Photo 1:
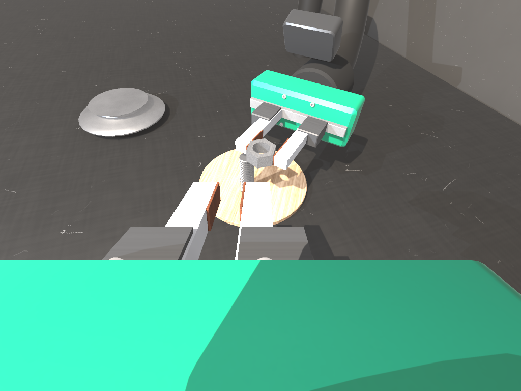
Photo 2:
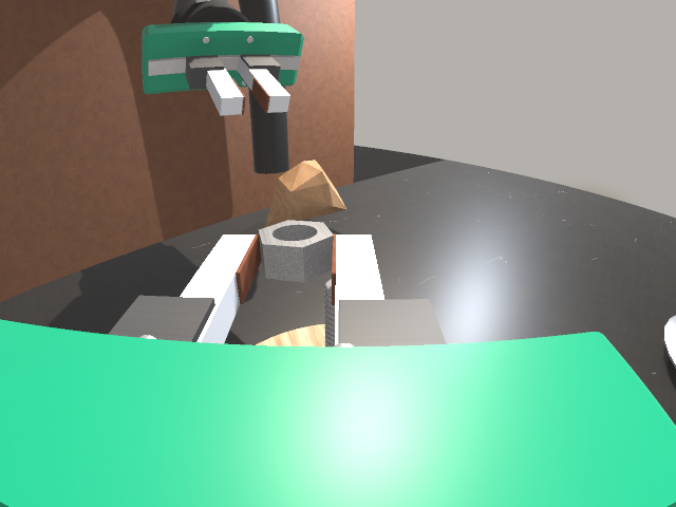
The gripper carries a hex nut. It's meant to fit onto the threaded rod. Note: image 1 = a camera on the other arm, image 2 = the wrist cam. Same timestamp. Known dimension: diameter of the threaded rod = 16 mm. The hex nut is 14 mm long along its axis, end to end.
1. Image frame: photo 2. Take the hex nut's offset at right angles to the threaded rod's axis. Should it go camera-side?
Yes.

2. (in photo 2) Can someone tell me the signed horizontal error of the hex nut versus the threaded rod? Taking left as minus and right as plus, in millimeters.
-18.1 mm

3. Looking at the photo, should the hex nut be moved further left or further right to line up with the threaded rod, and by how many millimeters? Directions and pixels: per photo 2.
Further right, 18.1 mm

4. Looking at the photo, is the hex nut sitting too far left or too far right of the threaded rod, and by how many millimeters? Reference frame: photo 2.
Too far left, 18.1 mm
